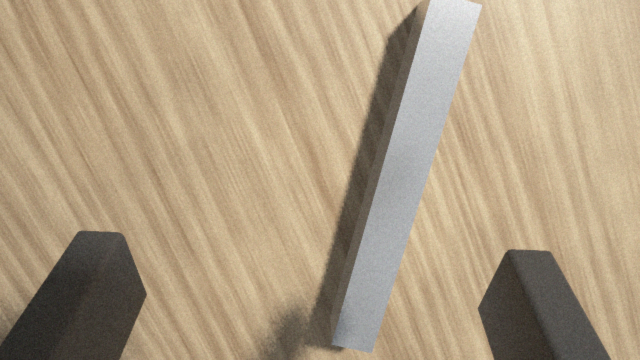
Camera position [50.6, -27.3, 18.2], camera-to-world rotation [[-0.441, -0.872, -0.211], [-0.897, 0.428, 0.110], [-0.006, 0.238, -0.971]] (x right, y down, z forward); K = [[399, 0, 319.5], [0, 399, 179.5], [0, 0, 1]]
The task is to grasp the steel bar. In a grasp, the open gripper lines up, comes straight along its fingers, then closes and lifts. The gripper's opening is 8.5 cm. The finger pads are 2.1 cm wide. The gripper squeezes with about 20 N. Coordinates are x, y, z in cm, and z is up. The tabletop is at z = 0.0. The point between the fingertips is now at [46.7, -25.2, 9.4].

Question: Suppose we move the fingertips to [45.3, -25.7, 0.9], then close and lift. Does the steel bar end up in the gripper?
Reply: Yes

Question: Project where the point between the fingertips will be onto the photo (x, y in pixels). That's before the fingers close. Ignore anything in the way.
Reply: [340, 206]

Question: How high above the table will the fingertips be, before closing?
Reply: 0.9 cm

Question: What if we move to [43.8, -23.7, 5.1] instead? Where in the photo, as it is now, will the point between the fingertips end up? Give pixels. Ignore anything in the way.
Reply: [313, 299]

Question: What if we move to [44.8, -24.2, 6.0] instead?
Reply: [315, 282]
